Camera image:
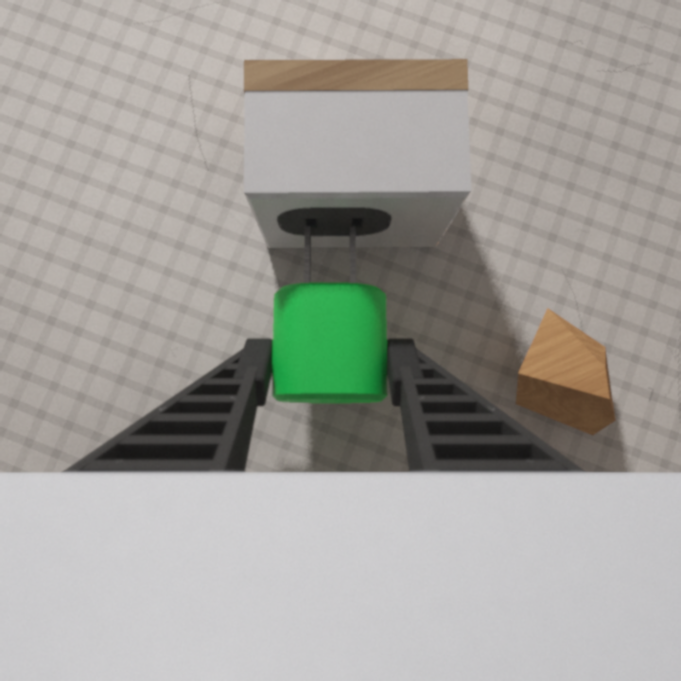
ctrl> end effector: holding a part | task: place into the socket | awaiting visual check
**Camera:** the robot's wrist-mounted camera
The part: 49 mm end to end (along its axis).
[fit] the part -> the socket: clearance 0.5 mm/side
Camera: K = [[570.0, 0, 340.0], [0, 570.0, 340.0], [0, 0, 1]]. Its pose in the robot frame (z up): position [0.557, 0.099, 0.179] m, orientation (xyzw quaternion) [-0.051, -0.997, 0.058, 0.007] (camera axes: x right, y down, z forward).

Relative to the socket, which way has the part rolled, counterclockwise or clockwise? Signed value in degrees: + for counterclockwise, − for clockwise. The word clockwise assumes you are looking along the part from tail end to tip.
0.5
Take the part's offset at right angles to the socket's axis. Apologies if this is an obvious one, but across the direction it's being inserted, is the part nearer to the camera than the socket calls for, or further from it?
further
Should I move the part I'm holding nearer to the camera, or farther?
I should move it nearer.
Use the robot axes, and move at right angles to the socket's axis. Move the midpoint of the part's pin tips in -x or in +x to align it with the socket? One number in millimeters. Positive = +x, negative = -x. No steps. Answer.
-1
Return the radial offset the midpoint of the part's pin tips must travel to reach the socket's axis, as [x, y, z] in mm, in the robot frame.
[-1.2, 0.1, 4.6]
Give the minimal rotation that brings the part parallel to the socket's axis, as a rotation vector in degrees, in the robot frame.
[-2, 0, 1]
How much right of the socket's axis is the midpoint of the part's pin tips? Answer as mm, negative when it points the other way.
-1
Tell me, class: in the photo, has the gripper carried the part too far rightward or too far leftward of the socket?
It has carried it too far leftward.
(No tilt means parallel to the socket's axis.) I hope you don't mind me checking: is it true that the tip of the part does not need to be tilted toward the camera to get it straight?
No
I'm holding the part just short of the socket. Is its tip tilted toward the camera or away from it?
Away from the camera.
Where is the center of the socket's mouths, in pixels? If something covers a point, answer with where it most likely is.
[334, 223]
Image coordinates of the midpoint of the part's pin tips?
[330, 229]
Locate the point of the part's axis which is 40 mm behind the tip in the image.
[329, 368]
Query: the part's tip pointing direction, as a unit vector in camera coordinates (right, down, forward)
[0.00, -0.99, 0.15]
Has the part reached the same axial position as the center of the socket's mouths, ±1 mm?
Yes
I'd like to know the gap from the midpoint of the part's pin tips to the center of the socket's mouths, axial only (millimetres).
0 mm
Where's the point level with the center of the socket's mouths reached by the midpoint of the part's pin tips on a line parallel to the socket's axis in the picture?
[330, 228]
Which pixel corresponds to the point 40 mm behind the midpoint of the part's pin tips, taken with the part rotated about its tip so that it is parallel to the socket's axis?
[331, 369]
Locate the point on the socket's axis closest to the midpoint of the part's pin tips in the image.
[334, 224]
